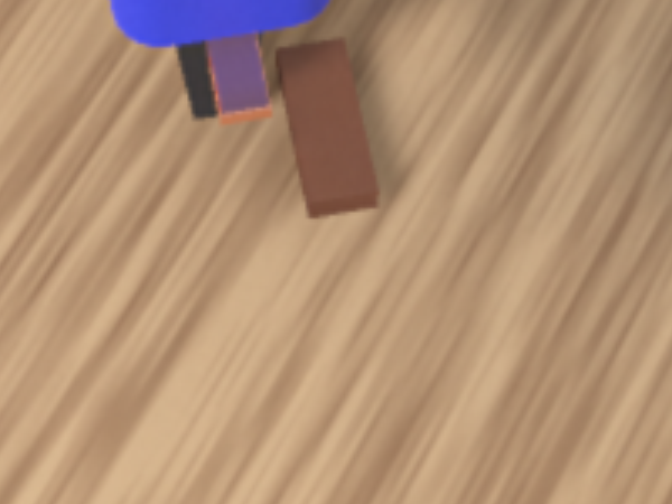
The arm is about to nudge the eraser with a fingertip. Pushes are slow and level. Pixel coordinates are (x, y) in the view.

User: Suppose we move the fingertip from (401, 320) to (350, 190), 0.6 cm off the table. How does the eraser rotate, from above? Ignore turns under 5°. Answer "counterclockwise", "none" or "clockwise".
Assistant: none

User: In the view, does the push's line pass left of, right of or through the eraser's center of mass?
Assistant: Through it

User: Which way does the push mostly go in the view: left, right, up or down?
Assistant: up
